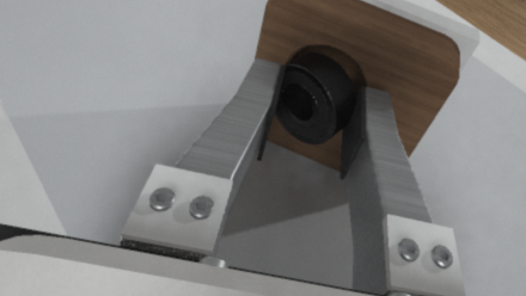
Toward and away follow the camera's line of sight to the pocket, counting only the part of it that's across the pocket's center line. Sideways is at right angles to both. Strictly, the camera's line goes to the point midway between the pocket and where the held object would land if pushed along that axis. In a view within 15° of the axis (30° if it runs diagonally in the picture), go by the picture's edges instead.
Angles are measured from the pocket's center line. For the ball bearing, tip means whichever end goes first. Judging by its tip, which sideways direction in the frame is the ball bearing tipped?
Right
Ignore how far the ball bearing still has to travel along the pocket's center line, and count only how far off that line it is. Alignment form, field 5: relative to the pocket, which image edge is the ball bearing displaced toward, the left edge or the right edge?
Right edge
